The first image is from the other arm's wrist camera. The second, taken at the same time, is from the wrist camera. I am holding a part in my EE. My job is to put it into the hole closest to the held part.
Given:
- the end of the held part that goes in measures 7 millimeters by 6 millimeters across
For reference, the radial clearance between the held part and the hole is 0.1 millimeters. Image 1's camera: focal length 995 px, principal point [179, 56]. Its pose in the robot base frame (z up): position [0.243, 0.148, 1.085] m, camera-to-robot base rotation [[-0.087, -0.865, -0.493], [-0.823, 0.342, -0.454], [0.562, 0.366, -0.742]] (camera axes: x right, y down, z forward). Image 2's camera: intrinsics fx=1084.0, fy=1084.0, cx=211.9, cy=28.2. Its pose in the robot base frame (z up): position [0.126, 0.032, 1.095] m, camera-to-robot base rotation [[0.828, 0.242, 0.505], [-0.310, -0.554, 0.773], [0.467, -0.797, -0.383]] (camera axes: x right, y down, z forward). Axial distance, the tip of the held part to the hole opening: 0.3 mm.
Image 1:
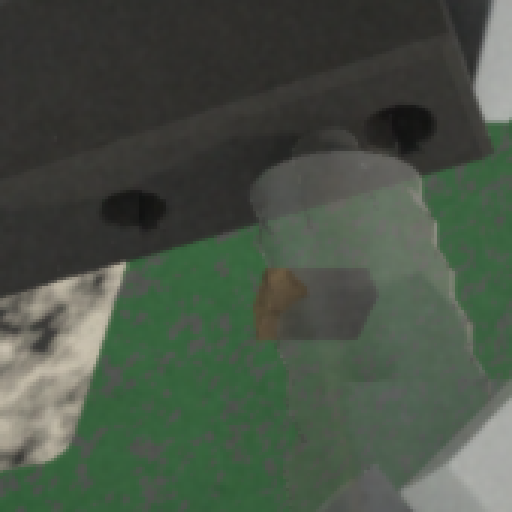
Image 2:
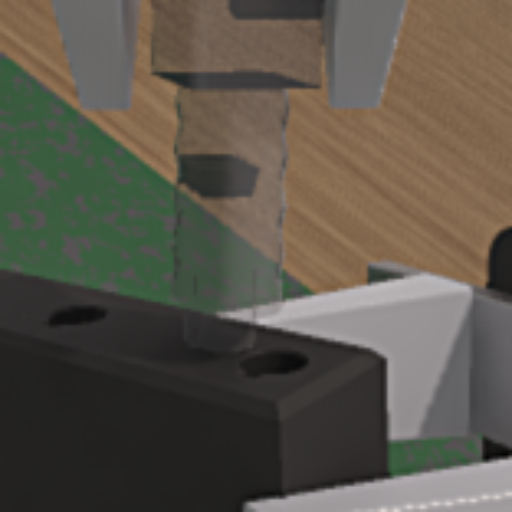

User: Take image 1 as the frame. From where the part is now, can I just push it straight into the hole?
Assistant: Not yet. Swing the part's tail end 3° left and 2° away from the camera, pivoting on its tip. Twist it 33° counterclockwise, as seen from its tail end. Shift the part 6.8 mm right. Then push it straight in.
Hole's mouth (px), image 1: [398, 130]
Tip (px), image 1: [325, 148]
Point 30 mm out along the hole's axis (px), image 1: [482, 466]
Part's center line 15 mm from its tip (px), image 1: [361, 289]
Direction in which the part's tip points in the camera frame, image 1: [-0.09, -0.69, 0.72]
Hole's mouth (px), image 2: [272, 361]
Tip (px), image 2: [224, 342]
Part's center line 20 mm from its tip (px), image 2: [230, 146]
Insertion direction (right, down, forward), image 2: [0.03, 1.00, 0.05]
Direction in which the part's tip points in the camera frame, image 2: [-0.03, 1.00, 0.07]
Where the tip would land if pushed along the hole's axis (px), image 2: [224, 345]
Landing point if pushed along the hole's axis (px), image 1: [324, 146]
